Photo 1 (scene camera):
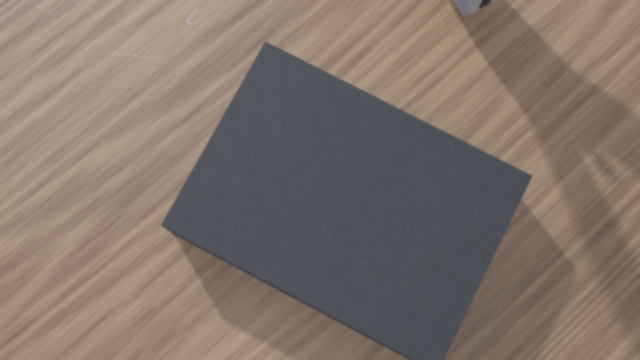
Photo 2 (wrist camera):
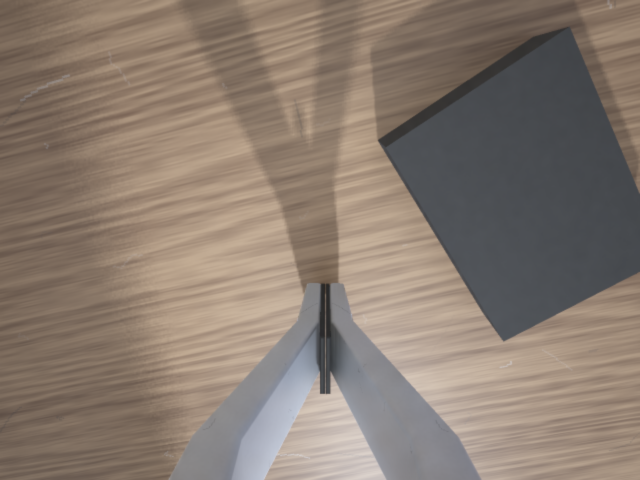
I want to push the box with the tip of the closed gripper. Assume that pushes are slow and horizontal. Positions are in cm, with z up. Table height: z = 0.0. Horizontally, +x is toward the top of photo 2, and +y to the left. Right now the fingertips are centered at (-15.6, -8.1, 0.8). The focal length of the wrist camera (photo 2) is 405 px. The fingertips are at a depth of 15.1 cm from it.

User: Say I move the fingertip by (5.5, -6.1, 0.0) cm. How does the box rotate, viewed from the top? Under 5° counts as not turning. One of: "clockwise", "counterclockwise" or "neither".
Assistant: clockwise

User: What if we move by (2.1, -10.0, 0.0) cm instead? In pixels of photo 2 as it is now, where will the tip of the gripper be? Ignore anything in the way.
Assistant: (610, 255)

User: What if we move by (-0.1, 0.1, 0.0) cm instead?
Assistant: (321, 309)

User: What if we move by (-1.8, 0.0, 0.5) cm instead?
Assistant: (325, 355)
